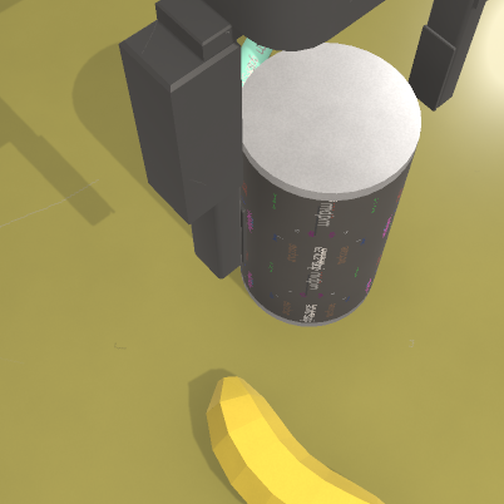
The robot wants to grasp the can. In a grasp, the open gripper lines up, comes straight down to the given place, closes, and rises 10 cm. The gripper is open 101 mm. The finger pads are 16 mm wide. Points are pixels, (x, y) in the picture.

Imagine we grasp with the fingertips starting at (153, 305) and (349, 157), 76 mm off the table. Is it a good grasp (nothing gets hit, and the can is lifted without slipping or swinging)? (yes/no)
no
